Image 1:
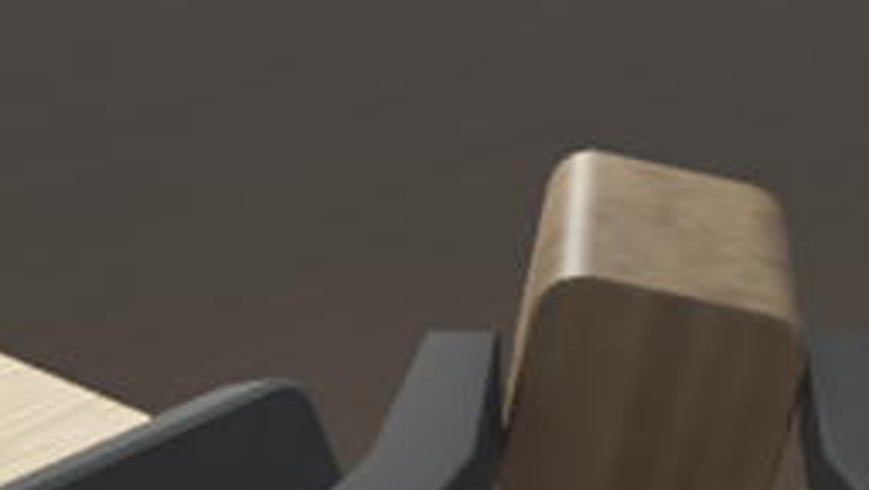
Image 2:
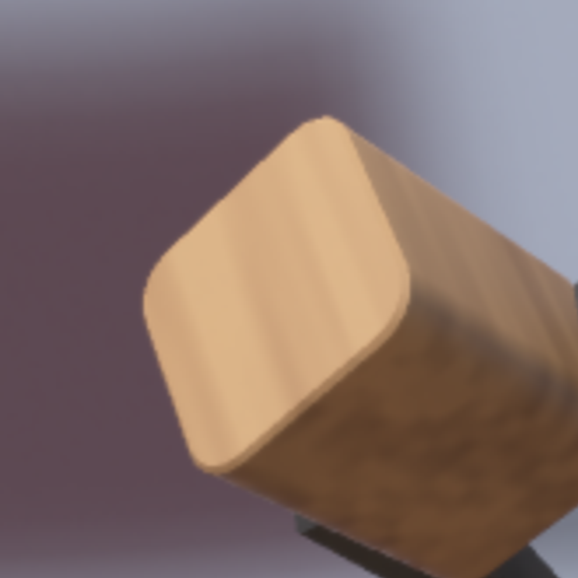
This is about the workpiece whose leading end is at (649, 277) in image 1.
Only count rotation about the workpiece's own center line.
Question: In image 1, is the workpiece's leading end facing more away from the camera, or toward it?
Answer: away

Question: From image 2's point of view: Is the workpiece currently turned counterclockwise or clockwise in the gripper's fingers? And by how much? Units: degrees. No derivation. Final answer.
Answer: counterclockwise, 13.0°

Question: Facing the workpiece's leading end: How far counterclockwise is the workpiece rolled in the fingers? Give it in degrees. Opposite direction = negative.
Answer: +13.0
